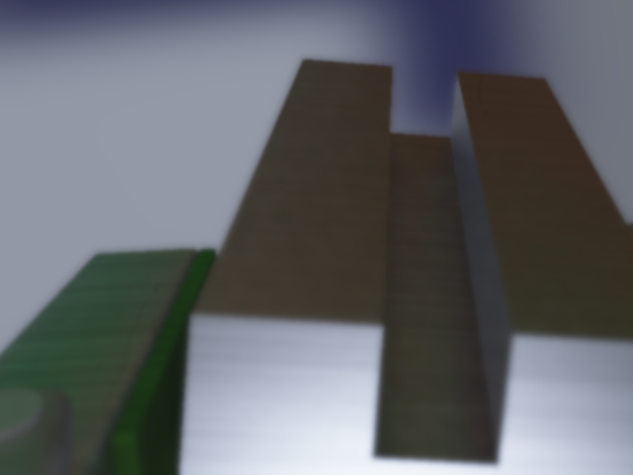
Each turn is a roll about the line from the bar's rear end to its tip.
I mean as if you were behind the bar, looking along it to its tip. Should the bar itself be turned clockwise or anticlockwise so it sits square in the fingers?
Anticlockwise
